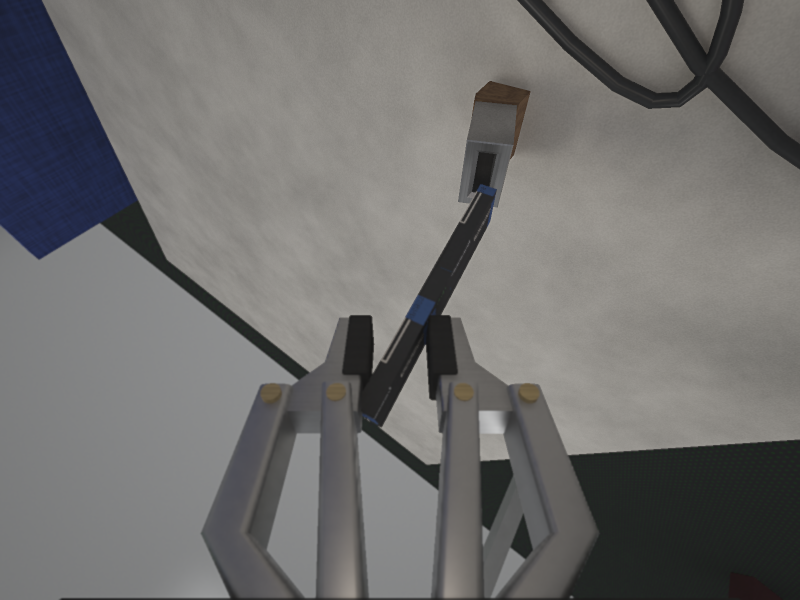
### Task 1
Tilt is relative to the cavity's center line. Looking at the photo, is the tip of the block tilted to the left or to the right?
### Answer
To the right.
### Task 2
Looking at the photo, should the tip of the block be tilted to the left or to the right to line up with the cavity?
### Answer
To the left.
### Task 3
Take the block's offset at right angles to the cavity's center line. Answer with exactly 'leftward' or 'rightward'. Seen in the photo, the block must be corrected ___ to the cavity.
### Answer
leftward
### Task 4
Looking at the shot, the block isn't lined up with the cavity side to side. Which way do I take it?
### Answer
Left
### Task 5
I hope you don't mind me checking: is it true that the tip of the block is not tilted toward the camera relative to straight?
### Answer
No
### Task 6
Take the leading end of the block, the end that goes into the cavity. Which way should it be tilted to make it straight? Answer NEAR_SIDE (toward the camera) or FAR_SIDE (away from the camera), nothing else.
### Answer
FAR_SIDE
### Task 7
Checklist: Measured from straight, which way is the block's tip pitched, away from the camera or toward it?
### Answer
The tip is pitched 10° toward the camera.
